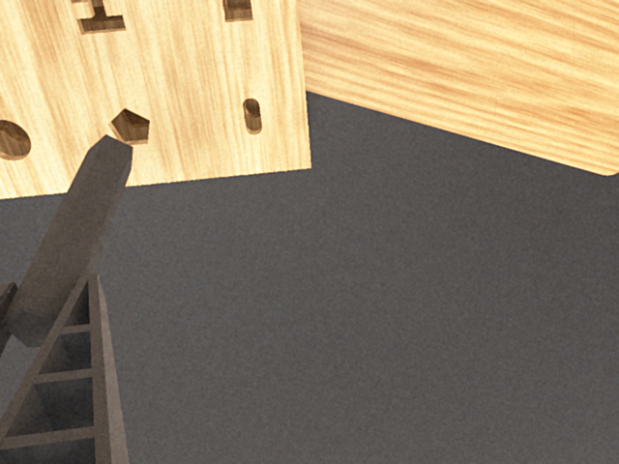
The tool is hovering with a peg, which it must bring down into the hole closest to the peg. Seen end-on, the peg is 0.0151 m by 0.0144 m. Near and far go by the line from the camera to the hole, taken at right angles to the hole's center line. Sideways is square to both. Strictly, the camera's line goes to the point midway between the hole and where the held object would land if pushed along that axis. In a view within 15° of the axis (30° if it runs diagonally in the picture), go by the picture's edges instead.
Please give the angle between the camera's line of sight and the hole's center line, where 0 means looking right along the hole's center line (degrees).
27

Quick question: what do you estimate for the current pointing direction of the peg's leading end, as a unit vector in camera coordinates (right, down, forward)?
[-0.04, -0.64, 0.77]

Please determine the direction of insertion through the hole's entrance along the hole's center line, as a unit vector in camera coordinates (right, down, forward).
[-0.08, -0.57, 0.82]

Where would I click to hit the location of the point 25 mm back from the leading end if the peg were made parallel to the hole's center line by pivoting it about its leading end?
(95, 191)

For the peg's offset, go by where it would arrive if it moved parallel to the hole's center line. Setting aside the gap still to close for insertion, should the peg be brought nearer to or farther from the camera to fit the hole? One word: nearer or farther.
nearer

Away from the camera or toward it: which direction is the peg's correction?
Toward the camera.

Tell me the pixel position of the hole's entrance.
(130, 128)

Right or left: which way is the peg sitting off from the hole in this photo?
left

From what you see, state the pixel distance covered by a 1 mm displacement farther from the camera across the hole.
2.4

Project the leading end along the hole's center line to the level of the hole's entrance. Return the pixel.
(124, 129)

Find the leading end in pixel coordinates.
(113, 153)

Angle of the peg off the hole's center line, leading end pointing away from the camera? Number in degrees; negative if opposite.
-5

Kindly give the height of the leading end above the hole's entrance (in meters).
0.0197
